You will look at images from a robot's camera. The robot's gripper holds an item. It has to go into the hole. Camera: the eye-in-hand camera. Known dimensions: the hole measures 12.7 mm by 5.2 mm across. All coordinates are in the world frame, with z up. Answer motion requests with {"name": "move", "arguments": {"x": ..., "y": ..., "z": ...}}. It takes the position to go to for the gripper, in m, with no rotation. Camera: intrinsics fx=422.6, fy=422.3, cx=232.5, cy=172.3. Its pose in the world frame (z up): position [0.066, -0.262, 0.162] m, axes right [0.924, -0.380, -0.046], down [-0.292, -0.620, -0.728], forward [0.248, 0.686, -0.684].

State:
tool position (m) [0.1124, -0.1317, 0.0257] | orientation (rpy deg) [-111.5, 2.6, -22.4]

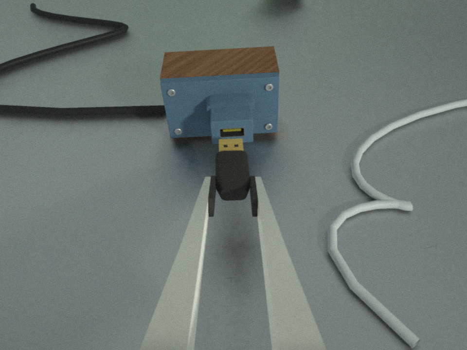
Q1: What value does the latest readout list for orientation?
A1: [-111.5, 2.6, -22.4]
